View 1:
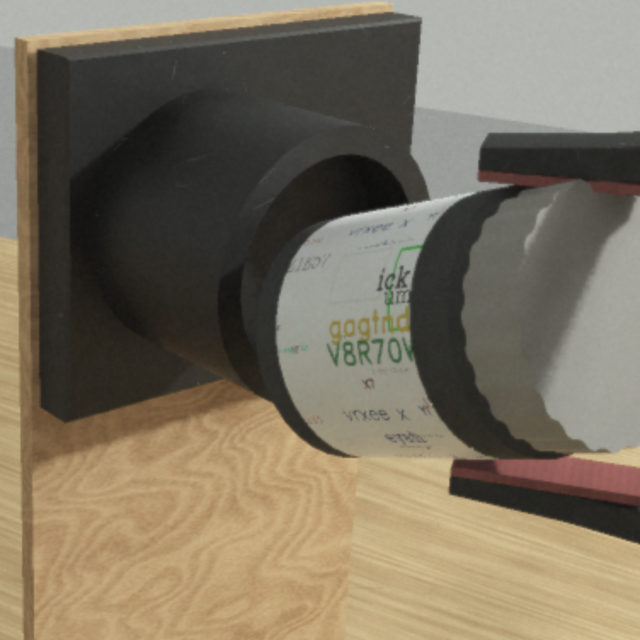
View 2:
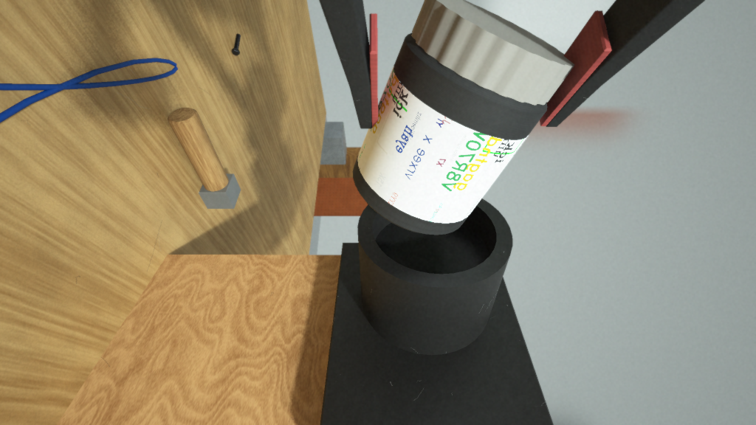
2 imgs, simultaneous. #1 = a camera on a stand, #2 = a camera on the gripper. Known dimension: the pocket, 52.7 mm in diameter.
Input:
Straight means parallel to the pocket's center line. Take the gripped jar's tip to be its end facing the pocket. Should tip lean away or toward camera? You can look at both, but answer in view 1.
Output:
toward

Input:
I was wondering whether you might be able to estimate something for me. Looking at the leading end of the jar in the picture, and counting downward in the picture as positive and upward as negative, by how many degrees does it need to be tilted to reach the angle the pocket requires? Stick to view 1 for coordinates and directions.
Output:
-20°

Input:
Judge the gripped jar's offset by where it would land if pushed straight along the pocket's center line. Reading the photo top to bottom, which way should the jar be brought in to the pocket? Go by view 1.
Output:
Toward the top

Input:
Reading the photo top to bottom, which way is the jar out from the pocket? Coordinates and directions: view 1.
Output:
Toward the bottom

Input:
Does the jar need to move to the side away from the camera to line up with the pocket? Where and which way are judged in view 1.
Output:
Yes

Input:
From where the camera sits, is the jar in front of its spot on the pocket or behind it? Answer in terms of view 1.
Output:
in front

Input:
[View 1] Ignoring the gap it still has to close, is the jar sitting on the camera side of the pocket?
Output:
Yes
